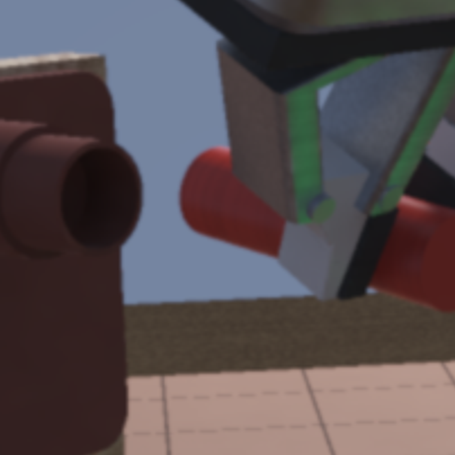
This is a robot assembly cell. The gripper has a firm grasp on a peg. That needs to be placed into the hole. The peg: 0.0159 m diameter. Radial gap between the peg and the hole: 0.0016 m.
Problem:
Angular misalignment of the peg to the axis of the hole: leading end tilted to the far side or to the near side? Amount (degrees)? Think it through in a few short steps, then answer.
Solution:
If it were straight, the peg would be seen about 44° from end-on
It's seen about 42° from end-on
Its tail end leans 44 - 42 = 2° to the near side, so its leading end points to the far side
Answer: 2 deg to the far side
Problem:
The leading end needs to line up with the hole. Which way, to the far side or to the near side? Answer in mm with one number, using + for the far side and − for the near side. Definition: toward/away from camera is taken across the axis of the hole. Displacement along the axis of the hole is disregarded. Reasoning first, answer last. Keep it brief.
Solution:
Leading end at (214, 191), hole at (100, 198)
Gap along the axis ≈ 33.2 mm
Pushed straight in, it lands at (90, 178)
Its miss has a component of 11.6 px to the near side
Scale that way ≈ 4.1 px/mm
Offset = 11.6 / 4.1 = 2.8 mm
Answer: +2.8
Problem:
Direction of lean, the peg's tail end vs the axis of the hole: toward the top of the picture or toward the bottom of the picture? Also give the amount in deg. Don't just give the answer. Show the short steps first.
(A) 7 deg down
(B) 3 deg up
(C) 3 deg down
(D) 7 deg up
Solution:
Leading end at (214, 191)
50 mm back along its center line: (413, 250)
If it were straight, that would be at (429, 213)
The difference has a component of 38.0 px toward the bottom of the picture
At about 6.25 px/mm, that's 38.0 / 6.25 = 6.1 mm
Its tail end leans asin(6.1 / 50) = 7° that way, so its leading end points toward the top of the picture
Answer: A
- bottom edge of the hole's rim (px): (94, 249)
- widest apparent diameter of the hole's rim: 102 px
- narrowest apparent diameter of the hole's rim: 77 px
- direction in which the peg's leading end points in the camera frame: [-0.65, -0.21, 0.72]
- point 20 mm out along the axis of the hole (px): (173, 206)
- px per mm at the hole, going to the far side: 4.1
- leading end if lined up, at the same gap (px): (223, 212)
